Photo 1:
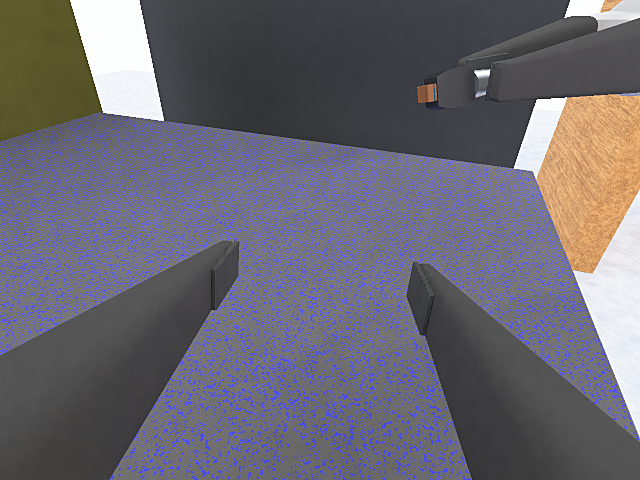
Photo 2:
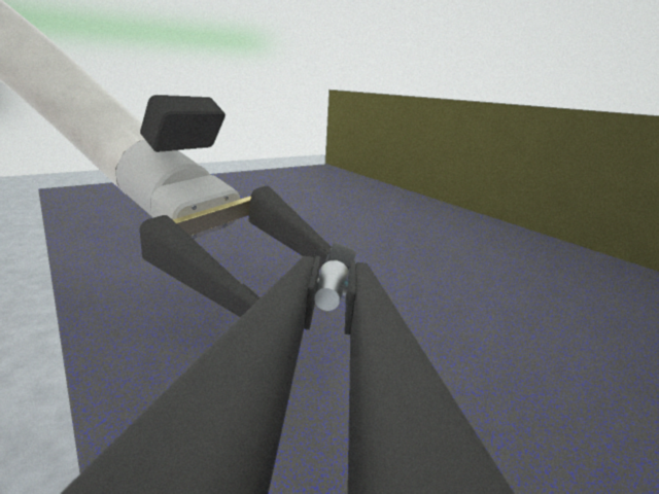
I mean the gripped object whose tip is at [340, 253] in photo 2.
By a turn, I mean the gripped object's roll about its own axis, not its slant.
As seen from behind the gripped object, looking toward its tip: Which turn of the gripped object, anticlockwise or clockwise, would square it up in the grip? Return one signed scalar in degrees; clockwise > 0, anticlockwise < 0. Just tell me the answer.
-15.2
